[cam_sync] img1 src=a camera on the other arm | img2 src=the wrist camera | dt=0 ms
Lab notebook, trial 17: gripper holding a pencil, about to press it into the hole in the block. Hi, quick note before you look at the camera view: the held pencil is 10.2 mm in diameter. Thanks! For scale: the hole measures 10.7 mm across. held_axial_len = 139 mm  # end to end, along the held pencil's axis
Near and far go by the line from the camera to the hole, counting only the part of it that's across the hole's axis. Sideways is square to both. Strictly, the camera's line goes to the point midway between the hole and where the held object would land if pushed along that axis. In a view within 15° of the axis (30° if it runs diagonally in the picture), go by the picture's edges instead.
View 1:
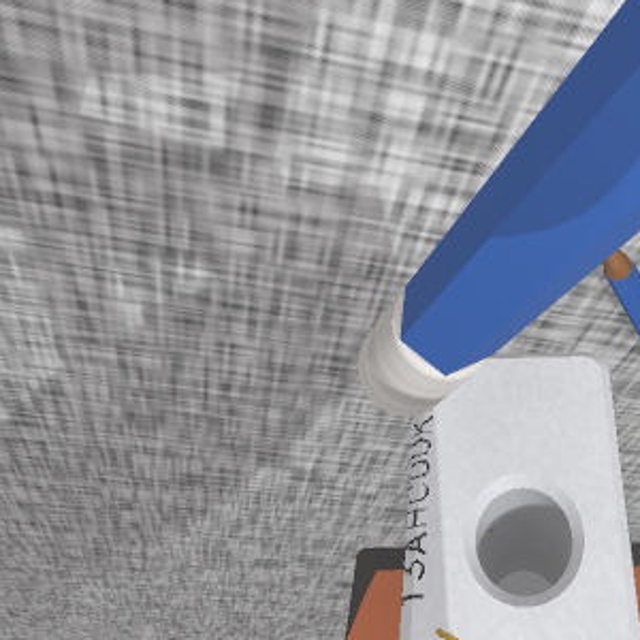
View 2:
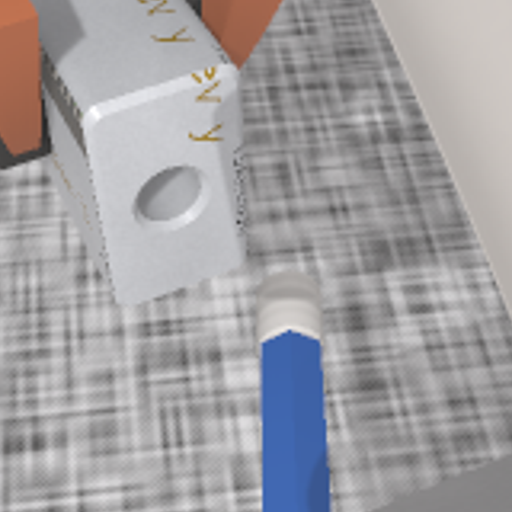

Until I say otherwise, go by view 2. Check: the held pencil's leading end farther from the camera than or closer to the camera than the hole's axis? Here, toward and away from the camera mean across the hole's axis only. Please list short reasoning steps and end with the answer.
View 2: leading end at [288, 290], hole at [172, 199]
View 1: leading end at [402, 368], hole at [523, 536]
Let g be the gap along the axis, d the offset away from view 2's camera, and s the offset to the right in view 2
s ≈ 7.5 mm
In view 2 it looks 21.7 mm out along the axis: 0.73 g + 0.69 d - 0.02 s = 21.7
In view 1 it looks 15.3 mm out along the axis: 0.25 g + 0.9 d - 0.35 s = 15.3
Solving: g = 15.1 mm, d = 15.7 mm
So: farther
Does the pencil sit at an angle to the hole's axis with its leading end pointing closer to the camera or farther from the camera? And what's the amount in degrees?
farther, 15 degrees
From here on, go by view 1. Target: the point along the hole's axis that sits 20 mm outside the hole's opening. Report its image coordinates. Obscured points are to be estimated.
[523, 471]
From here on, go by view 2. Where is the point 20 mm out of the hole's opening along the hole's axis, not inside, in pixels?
[226, 286]
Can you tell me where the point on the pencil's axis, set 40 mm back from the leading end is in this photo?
[296, 496]
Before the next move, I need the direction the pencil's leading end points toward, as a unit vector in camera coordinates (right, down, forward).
[0.01, -0.71, 0.70]
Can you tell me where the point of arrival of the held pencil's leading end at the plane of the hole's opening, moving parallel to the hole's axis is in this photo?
[247, 228]
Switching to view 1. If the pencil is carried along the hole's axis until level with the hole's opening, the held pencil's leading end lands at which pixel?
[417, 426]
